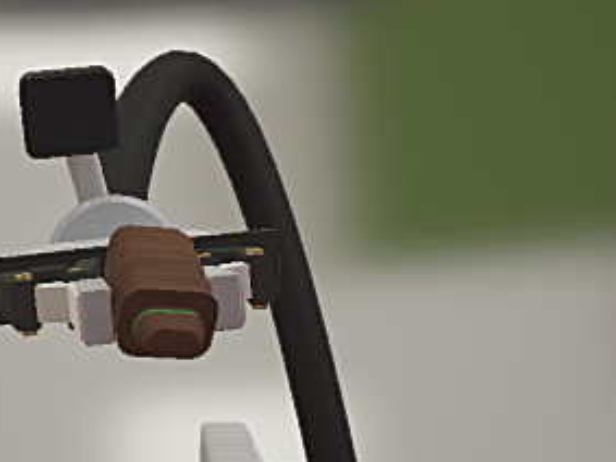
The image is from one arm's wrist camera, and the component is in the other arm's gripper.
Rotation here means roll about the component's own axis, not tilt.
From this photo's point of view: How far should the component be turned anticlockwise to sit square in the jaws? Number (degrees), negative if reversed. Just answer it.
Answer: 11.5
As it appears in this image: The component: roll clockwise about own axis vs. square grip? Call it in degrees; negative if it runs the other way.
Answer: 11.5
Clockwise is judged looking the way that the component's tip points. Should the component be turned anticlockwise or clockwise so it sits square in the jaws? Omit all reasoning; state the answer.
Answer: Clockwise
